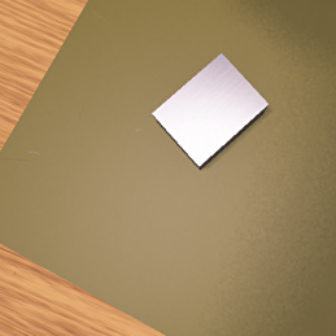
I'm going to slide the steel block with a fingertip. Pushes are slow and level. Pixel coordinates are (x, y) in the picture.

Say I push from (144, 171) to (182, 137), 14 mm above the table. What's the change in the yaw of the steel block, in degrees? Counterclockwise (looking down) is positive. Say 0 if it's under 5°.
0
